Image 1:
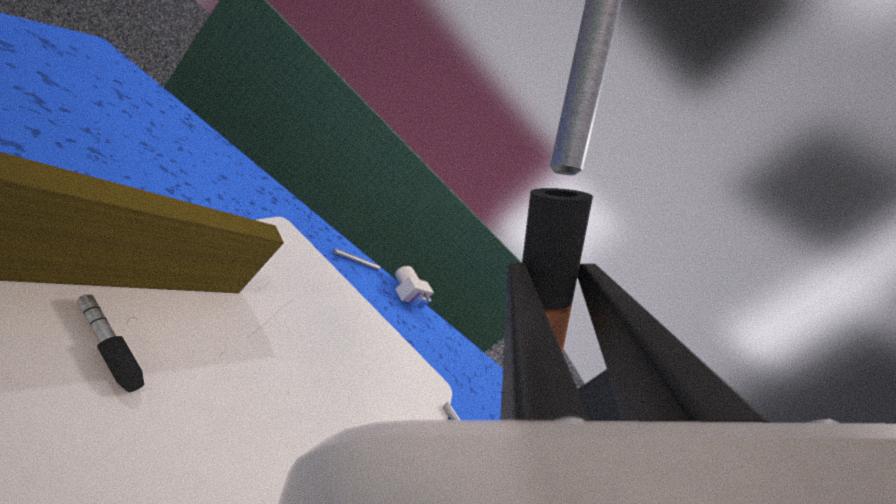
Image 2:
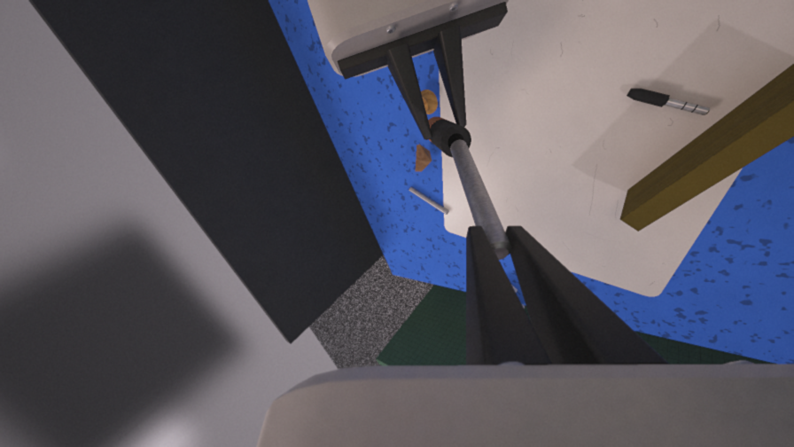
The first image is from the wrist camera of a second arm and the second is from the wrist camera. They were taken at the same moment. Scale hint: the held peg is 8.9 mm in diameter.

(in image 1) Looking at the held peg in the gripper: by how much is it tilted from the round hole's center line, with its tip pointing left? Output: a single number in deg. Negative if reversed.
4

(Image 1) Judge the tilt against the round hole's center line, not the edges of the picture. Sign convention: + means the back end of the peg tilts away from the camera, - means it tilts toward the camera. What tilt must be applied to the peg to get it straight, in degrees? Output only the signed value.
-15

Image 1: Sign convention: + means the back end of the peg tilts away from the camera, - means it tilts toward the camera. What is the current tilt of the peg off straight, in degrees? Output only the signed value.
+15

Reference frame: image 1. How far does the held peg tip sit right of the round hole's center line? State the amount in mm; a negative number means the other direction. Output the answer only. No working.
0.1

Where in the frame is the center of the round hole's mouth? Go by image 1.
[560, 193]

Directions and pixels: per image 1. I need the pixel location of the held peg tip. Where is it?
[564, 173]

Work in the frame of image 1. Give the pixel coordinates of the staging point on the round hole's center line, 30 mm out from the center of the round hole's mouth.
[579, 74]

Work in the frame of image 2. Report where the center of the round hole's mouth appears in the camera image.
[456, 141]

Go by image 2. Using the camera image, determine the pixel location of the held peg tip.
[458, 146]

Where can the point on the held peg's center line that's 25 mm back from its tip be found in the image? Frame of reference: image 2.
[467, 169]

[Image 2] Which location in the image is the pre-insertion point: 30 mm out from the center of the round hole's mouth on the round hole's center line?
[473, 153]

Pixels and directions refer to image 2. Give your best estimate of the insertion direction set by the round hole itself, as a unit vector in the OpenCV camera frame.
[-0.08, -0.44, 0.89]

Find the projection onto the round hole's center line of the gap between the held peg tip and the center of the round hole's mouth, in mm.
5.5

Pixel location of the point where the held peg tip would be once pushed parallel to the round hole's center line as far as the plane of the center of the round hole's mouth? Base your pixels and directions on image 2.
[455, 144]

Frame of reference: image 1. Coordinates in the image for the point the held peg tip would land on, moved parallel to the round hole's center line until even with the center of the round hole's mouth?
[561, 192]

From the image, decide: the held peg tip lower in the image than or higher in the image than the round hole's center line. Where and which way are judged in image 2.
lower

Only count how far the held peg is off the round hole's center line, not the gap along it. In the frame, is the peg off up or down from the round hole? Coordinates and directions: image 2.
down
